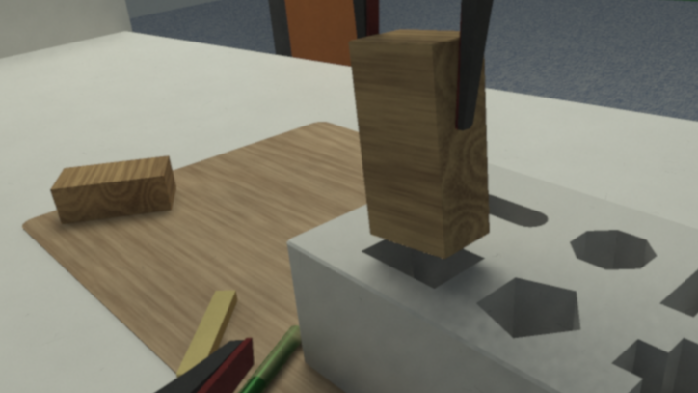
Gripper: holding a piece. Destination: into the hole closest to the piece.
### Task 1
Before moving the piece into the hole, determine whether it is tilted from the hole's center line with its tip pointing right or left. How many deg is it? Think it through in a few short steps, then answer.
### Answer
Tip at (428, 234)
50 mm back along its center line: (419, 101)
If it were straight, that would be at (425, 104)
The difference has a component of 5.9 px left
At about 2.95 px/mm, that's 5.9 / 2.95 = 2.0 mm
Its top leans asin(2.0 / 50) = 2° that way, so its tip points right
So: 2 degrees right
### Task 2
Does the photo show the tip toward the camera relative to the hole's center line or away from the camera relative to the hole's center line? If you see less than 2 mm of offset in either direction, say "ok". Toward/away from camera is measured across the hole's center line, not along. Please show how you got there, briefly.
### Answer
Tip at (428, 234), hole at (421, 254)
Gap along the axis ≈ 10.3 mm
Pushed straight in, it lands at (429, 258)
Its miss has a component of 3.7 px toward the camera
Scale that way ≈ 1.34 px/mm
Offset = 3.7 / 1.34 = 2.8 mm
So: toward
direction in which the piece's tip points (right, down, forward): [0.09, 0.91, 0.41]
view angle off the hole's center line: 59 degrees
